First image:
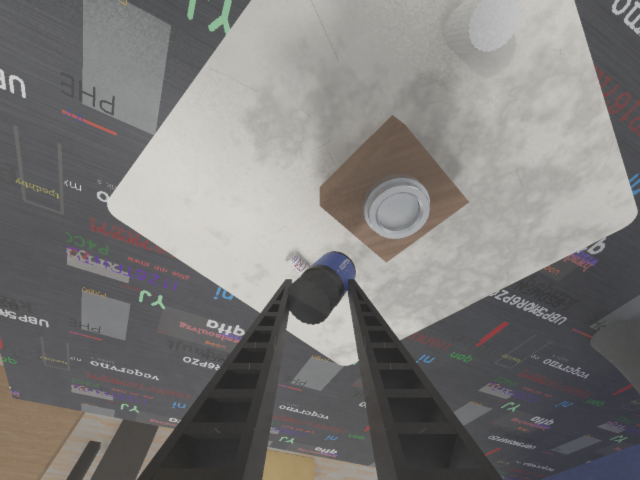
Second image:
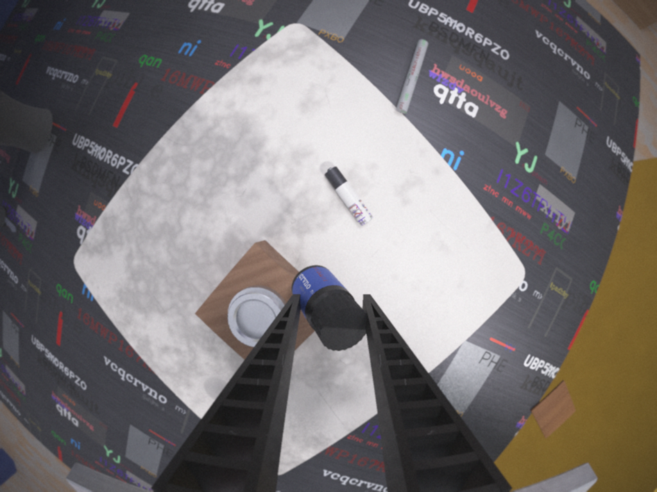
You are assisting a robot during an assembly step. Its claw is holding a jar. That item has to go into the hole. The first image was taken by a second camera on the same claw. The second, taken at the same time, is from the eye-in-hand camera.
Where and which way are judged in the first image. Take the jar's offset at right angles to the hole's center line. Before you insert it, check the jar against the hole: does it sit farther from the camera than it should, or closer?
Farther

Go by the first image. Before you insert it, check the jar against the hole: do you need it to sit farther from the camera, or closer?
Closer

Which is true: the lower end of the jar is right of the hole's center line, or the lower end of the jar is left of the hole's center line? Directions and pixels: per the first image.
left

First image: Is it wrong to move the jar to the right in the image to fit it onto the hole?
No

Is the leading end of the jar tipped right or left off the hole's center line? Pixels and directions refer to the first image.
right

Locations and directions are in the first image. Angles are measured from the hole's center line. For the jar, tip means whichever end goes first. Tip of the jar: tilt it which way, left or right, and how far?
16° to the left

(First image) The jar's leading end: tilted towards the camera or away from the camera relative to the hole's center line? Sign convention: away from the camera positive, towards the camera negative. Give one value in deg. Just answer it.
+23
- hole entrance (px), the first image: (399, 214)
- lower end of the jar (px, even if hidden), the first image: (337, 268)
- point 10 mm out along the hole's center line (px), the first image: (403, 222)
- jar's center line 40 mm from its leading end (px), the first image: (309, 300)
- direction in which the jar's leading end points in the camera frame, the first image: [0.37, -0.26, 0.89]
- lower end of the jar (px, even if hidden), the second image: (311, 283)
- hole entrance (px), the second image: (254, 321)
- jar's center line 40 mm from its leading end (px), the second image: (343, 326)
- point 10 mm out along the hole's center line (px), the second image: (250, 326)
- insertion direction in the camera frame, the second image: [0.00, -0.09, 1.00]
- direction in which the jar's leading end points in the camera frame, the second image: [-0.37, -0.35, 0.86]
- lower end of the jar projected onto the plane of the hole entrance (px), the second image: (313, 277)
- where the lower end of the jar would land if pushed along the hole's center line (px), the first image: (336, 251)

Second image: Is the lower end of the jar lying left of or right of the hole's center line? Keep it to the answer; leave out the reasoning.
right

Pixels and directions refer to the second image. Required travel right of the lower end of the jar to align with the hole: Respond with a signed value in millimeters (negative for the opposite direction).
-36

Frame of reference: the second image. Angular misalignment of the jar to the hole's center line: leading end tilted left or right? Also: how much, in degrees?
left, 22°
